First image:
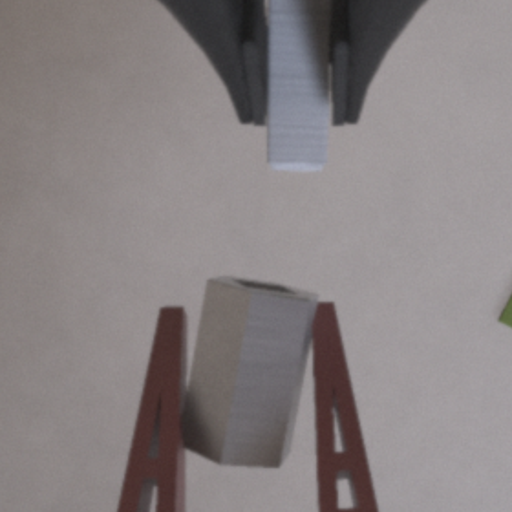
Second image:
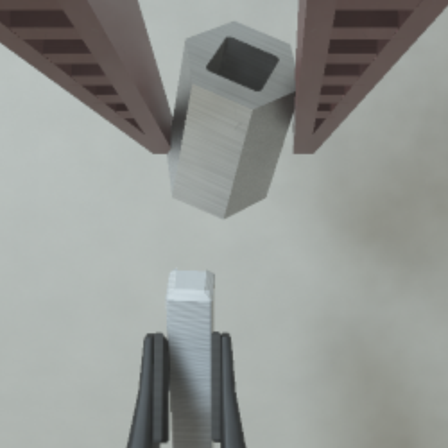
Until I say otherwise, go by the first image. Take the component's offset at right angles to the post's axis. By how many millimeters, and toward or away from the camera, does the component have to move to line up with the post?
3.7 mm toward the camera.

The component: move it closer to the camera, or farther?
Closer

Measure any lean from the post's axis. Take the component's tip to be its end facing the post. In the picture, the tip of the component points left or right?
right

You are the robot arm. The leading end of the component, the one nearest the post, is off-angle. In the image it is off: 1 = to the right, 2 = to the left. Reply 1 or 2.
1

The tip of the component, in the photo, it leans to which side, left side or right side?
right

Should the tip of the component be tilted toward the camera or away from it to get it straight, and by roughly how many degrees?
Toward the camera, 17°

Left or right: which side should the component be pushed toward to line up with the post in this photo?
right

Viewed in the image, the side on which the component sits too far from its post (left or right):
Left
